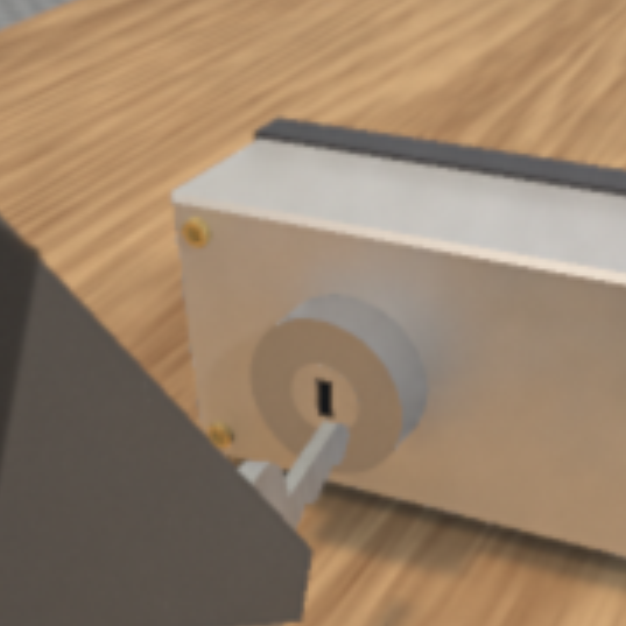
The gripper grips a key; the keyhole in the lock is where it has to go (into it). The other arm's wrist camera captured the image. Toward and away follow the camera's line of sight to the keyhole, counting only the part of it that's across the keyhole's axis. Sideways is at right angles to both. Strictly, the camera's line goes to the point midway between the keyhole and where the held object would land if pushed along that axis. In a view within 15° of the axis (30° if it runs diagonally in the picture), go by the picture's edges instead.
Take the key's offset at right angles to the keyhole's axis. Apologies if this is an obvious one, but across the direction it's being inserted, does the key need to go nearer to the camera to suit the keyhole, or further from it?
further
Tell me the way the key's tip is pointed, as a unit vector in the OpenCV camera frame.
[0.31, -0.61, 0.73]
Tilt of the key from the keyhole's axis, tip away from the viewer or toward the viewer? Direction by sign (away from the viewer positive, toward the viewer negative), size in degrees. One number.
2
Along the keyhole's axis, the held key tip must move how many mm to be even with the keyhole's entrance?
9.5 mm
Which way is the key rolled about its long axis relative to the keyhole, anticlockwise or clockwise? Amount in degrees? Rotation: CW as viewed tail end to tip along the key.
Can't tell exactly from this view: probably between 10 degrees clockwise and 18 degrees anticlockwise. I'd look again from closer, or from another side.
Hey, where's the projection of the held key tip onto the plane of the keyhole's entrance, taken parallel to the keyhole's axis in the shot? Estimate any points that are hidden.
[368, 401]
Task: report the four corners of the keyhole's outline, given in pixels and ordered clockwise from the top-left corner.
[315, 378], [331, 381], [333, 418], [317, 415]
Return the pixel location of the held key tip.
[340, 429]
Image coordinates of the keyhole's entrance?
[324, 398]
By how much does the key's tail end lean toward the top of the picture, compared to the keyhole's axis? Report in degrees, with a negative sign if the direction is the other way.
-7
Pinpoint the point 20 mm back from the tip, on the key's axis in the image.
[290, 505]
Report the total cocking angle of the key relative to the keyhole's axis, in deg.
8 degrees
